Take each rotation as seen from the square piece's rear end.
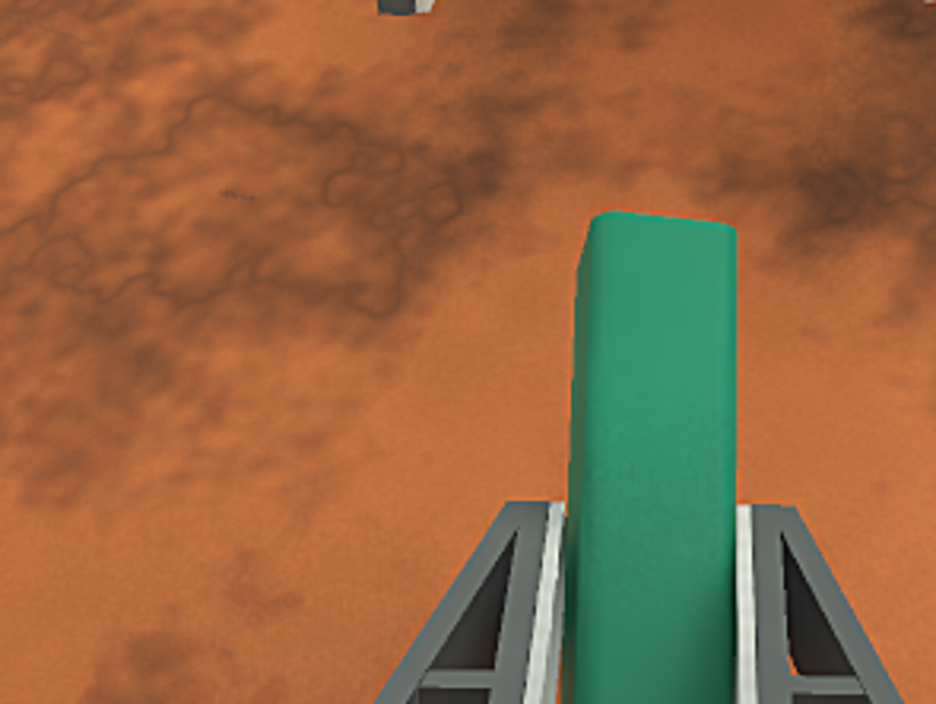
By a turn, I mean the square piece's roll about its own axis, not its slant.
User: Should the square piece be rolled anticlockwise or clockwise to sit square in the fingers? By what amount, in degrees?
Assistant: Anticlockwise, 10.7 degrees
